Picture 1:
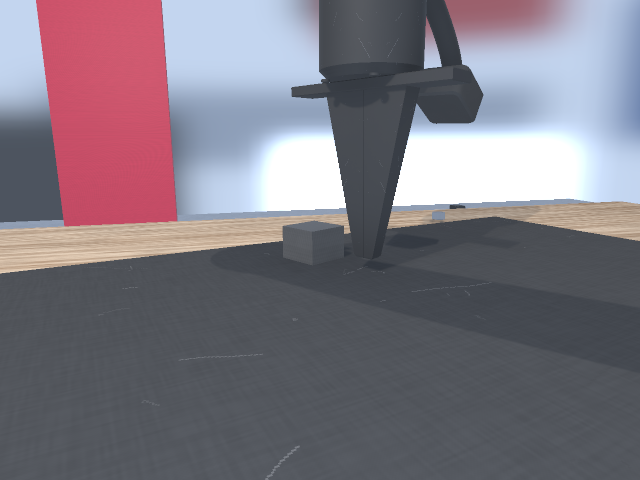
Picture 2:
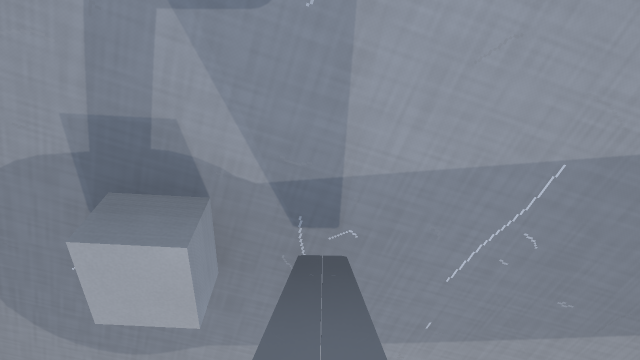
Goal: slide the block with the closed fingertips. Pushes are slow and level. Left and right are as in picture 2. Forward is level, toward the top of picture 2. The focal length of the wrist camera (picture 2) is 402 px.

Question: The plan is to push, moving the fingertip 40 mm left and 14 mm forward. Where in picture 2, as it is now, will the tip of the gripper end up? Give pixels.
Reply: (177, 223)

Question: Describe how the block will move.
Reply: It slides, and turns counterclockwise by about 30° (seen from above).

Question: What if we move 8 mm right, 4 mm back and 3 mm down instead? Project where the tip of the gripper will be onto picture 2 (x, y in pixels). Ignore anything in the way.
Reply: (347, 266)

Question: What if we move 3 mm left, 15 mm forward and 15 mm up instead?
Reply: (307, 259)

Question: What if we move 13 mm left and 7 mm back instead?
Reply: (279, 281)
